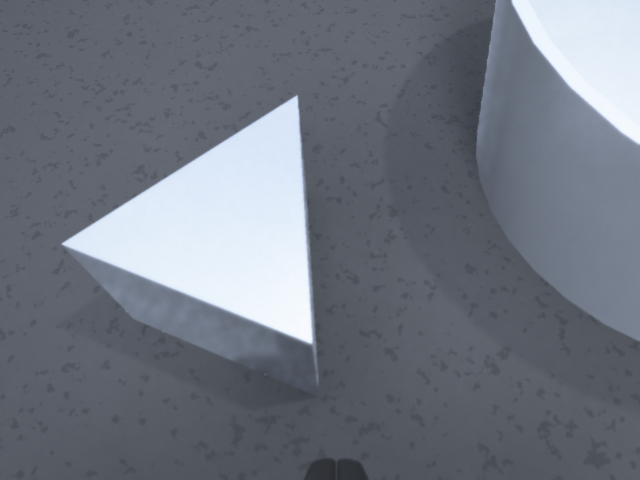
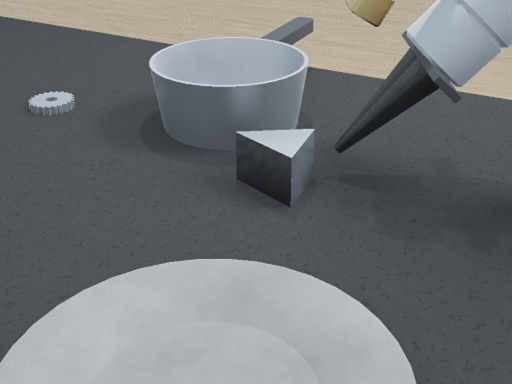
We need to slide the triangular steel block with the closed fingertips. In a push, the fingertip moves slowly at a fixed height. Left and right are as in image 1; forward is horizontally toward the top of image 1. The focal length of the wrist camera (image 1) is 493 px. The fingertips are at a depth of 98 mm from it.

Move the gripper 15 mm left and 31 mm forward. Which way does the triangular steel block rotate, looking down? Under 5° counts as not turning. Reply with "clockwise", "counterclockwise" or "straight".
counterclockwise

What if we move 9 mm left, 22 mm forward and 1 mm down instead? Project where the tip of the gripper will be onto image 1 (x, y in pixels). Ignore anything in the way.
[296, 361]

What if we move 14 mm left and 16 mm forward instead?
[271, 390]

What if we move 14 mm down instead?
[336, 476]
